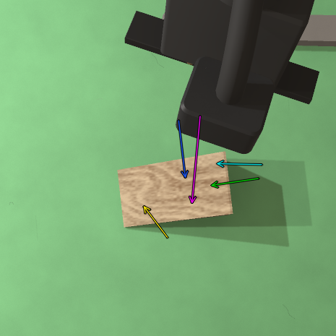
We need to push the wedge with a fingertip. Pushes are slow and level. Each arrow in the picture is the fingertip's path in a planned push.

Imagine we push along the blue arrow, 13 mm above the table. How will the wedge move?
It slides along with almost no turn.
